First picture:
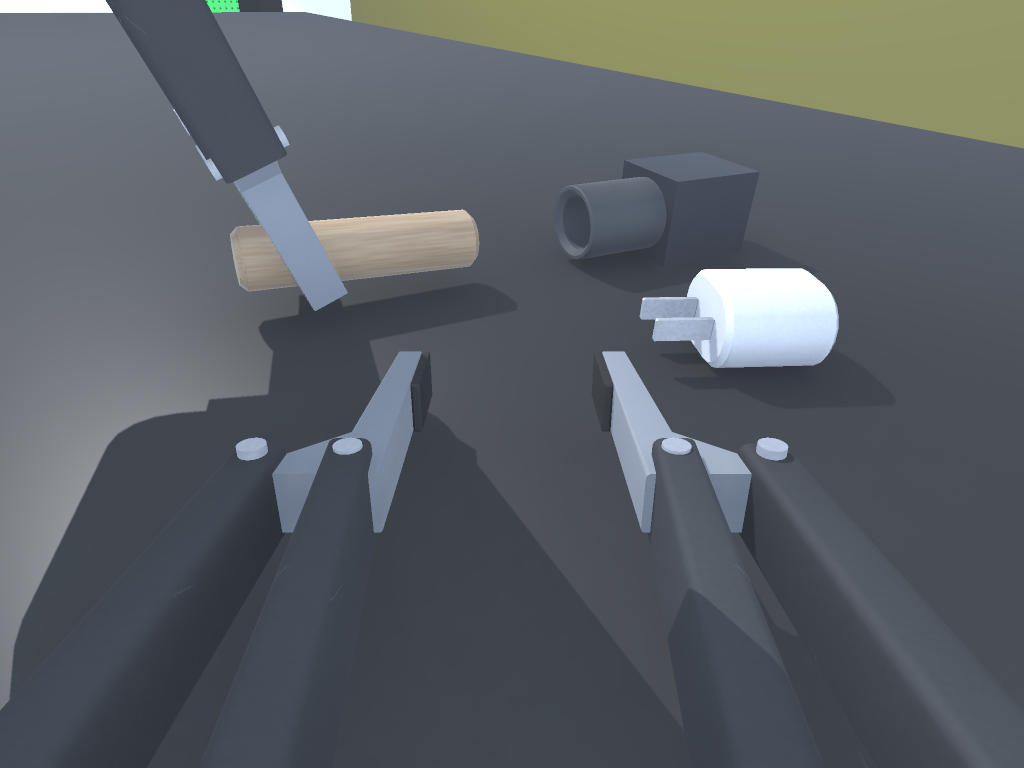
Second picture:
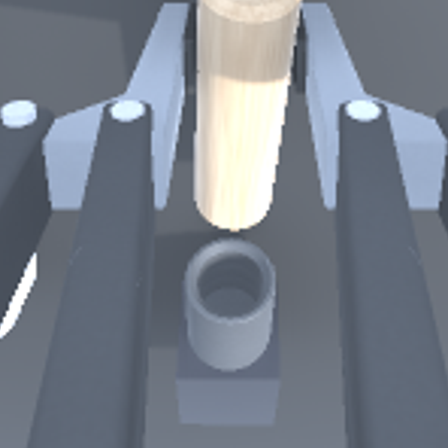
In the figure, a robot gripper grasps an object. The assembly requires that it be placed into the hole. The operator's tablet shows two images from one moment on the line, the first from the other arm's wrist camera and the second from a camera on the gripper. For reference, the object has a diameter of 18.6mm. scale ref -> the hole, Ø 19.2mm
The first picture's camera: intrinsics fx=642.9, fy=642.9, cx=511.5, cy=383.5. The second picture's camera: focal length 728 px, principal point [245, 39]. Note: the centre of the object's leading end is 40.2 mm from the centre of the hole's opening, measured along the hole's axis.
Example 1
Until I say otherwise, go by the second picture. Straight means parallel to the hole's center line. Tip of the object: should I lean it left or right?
Right.
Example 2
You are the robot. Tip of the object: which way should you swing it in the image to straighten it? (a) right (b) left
a
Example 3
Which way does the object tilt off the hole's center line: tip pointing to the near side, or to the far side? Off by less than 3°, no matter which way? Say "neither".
neither
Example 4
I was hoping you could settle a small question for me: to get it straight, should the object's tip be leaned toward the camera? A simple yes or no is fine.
Yes
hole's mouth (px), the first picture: [572, 223]
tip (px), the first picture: [470, 237]
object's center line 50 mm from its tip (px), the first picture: [318, 252]
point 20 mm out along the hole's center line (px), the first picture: [523, 230]
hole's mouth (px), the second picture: [230, 278]
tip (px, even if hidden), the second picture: [232, 199]
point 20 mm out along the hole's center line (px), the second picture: [231, 241]
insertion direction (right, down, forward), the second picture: [-0.03, 0.71, 0.70]
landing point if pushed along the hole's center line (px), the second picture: [230, 278]
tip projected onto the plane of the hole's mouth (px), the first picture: [572, 222]
